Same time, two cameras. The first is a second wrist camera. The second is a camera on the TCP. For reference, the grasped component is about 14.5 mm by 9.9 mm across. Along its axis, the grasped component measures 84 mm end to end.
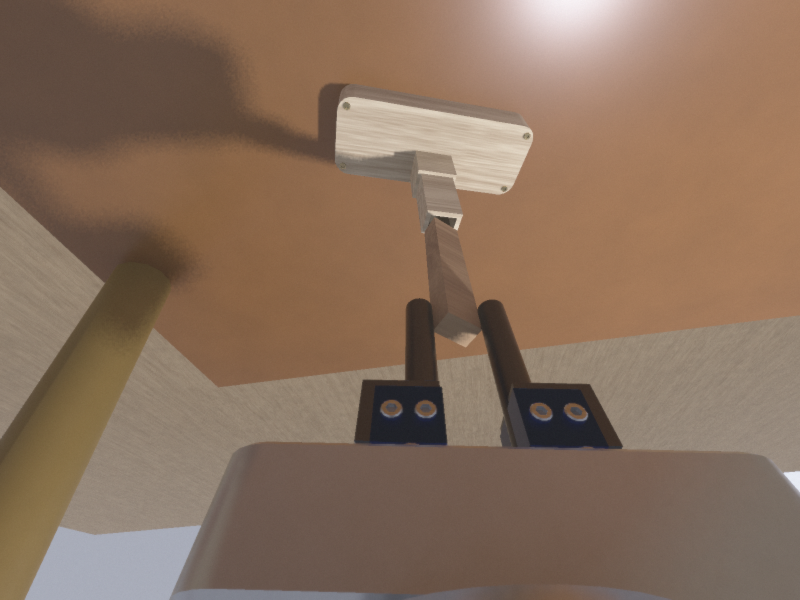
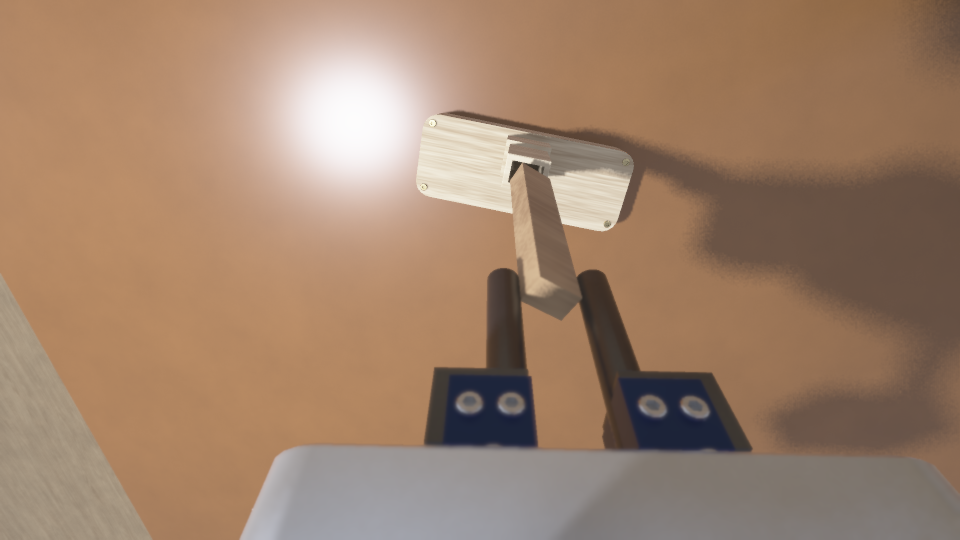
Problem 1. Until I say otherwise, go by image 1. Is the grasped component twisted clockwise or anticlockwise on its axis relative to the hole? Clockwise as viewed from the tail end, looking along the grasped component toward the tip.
clockwise
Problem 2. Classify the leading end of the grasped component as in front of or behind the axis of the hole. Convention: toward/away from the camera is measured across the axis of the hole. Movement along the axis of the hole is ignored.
in front
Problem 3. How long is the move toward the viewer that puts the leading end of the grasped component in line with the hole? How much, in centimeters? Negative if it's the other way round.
-0.1
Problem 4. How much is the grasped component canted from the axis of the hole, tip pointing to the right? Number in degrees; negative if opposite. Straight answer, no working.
0
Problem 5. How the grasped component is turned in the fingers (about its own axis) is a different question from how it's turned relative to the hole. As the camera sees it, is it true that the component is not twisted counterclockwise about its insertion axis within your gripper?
Yes
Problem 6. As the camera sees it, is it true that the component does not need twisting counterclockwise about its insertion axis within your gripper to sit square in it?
No
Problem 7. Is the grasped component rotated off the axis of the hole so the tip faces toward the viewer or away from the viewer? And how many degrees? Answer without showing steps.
away, 14°
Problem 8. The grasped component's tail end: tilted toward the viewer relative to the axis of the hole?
yes
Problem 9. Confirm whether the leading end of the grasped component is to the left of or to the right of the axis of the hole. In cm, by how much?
left, 0.1 cm
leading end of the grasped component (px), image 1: (440, 231)
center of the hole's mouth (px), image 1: (441, 224)
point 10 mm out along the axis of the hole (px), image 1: (444, 235)
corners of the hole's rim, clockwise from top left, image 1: (431, 215), (457, 218), (452, 233), (426, 230)
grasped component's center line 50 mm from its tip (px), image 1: (448, 279)
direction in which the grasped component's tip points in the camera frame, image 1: [0.02, -0.57, 0.82]
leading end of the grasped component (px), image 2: (529, 179)
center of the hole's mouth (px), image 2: (526, 174)
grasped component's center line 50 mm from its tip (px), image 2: (540, 237)
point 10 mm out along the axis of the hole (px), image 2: (526, 178)
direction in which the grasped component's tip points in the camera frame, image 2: [0.02, -0.57, 0.82]
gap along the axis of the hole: 0.7 cm
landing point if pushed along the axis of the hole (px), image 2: (529, 176)
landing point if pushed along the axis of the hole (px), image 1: (438, 222)
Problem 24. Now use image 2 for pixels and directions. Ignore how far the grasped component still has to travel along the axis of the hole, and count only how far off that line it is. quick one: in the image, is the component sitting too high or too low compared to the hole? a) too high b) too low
b
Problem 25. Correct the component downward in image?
No
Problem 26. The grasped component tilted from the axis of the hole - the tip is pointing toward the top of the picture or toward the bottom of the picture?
up
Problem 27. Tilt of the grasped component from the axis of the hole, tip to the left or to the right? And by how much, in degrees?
left, 4°
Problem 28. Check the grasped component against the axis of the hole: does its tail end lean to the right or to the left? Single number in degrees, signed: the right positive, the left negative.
4
